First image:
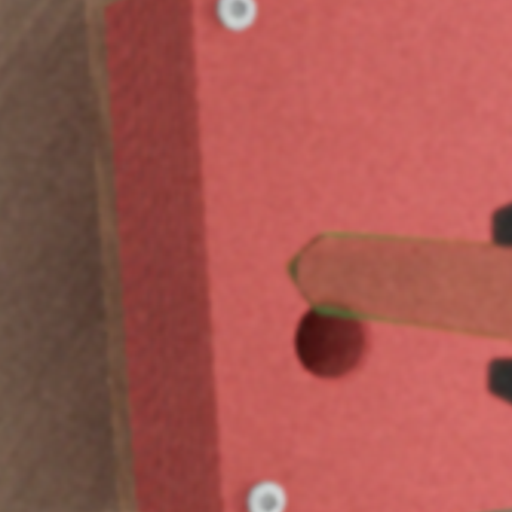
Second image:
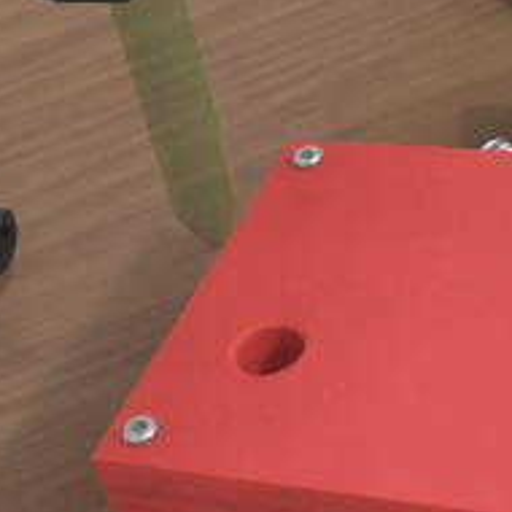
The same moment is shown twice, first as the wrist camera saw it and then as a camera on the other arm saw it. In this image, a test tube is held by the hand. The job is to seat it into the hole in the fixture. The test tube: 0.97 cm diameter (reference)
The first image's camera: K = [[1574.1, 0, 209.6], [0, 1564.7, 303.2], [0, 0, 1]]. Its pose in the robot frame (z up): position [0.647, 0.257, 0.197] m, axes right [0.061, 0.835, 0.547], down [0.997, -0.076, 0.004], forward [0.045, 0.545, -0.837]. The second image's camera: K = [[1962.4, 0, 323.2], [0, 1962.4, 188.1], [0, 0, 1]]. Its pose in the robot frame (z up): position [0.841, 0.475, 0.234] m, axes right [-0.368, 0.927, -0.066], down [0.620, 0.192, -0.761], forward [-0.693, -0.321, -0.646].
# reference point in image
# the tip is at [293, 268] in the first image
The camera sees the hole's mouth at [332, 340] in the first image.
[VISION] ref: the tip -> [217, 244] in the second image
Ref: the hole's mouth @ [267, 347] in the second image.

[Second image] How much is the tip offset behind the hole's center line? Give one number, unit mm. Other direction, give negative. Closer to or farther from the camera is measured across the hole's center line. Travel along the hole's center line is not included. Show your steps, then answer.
The second image: tip at [217, 244], hole at [267, 347]
The first image: tip at [293, 268], hole at [332, 340]
Let g be the gap along the axis, d the offset away from the second image's camera, and s the offset to the right in the second image
s ≈ -2.2 mm
In the second image it looks 16.6 mm out along the axis: 0.77 g + 0.63 d = 16.6
In the first image it looks -5.4 mm out along the axis: 0.47 g - 0.62 d + 0.63 s = -5.4
Solving: g = 10.0 mm, d = 14.1 mm
Answer: 14.1
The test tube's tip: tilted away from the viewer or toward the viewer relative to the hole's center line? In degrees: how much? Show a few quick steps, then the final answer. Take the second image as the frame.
Tip at [217, 244]
30 mm back along its center line: [172, 87]
If it were straight, that would be at [161, 77]
The difference has a component of 11.8 px toward the viewer
At about 3.78 px/mm, that's 11.8 / 3.78 = 3.1 mm
Its back end leans asin(3.1 / 30) = 6° that way, so its tip points away from the viewer
Answer: Away, 6°
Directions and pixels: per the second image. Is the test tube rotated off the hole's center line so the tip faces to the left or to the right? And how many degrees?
Left, 2°
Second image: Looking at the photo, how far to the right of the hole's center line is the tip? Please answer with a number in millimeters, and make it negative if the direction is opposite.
-2.2
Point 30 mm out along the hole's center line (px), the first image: [456, 351]
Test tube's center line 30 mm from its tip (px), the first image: [442, 284]
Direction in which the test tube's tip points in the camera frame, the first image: [-0.47, -0.08, 0.88]
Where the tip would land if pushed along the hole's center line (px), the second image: [235, 295]
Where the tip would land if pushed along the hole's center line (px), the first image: [258, 268]
